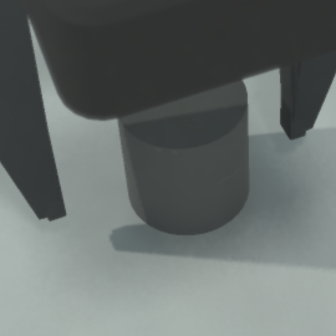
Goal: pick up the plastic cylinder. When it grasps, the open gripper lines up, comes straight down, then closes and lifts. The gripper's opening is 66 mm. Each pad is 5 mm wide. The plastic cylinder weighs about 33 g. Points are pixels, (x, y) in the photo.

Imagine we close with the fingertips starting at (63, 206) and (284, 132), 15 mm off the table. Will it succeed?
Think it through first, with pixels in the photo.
Way in: clear.
The fingers overlap it by 22 mm from their tips.
Width at the pads: 34 mm
Once gripped, the pads press on it about 5° from head-on.
Weight: about 33 g
Center of mass: (185, 144), 4 mm horizontally from the middle of where it's gripped
The pads can hold that.
Answer: Yes.
